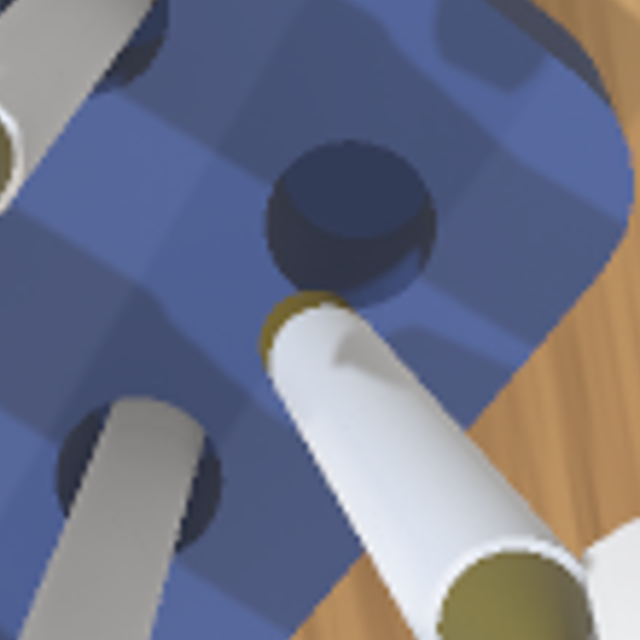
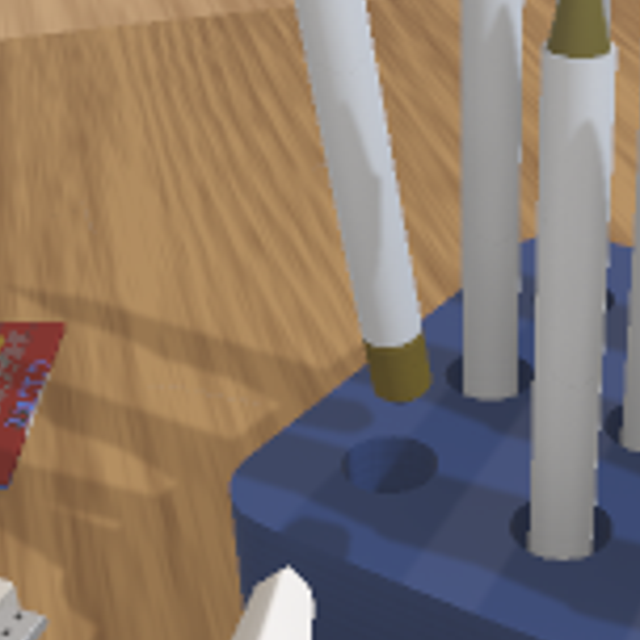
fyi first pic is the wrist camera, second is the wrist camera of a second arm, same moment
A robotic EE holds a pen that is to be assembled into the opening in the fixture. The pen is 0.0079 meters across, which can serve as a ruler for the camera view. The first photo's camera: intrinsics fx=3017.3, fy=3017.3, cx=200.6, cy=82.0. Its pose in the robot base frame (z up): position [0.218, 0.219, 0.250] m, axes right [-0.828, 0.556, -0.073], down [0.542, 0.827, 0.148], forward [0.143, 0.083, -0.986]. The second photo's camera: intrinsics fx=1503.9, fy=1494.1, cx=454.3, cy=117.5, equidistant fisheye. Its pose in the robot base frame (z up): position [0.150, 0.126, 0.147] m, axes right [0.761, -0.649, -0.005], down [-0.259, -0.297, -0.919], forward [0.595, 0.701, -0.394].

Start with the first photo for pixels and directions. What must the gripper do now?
Swing the pen's rear end 8° left and 6° toward the bottom of the picture, pivoting on its leading end. Shift the pen 2.6 mm right and 7.3 mm toward the top of the picture. Then guide it straight in.
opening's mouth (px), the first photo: (350, 225)
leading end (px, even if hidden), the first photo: (312, 342)
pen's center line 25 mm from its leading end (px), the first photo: (350, 395)
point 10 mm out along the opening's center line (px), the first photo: (346, 252)
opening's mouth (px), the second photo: (389, 463)
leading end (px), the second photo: (403, 388)
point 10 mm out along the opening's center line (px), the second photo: (387, 401)
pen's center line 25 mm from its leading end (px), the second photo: (373, 235)
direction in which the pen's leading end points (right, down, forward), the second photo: [0.13, 0.86, 0.49]
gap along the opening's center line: 6.9 mm
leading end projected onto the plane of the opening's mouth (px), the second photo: (404, 430)
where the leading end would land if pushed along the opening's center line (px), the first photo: (315, 320)
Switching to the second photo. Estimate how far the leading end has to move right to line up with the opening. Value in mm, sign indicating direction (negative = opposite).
-2.1
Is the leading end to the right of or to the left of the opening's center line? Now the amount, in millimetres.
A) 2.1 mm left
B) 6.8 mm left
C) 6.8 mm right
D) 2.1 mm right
D
